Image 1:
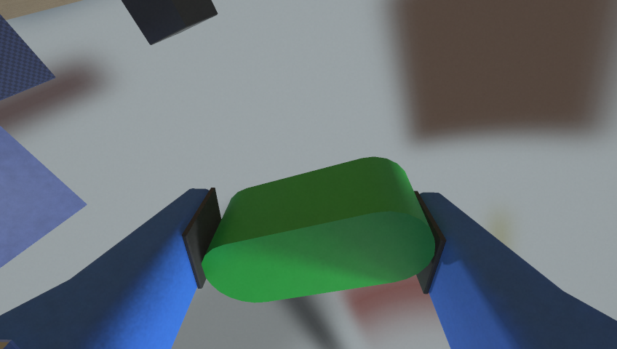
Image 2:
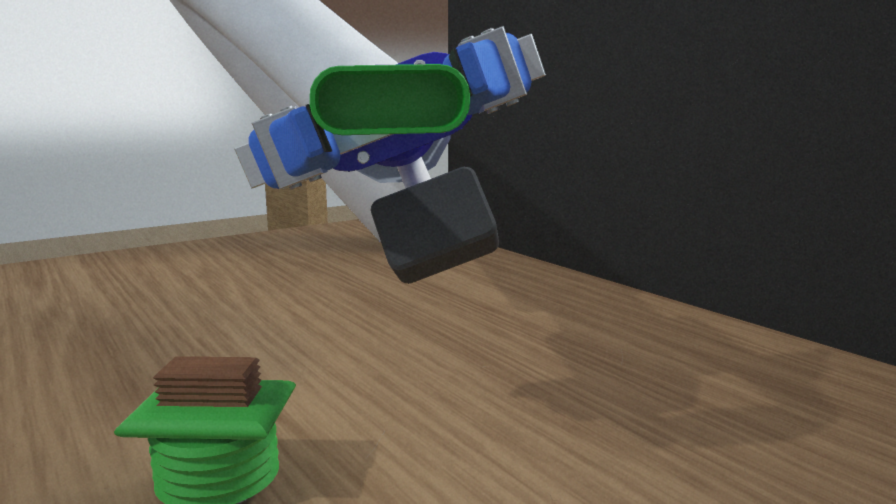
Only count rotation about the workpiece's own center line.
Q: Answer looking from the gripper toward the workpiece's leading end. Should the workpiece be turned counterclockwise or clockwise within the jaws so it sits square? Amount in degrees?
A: 19° clockwise
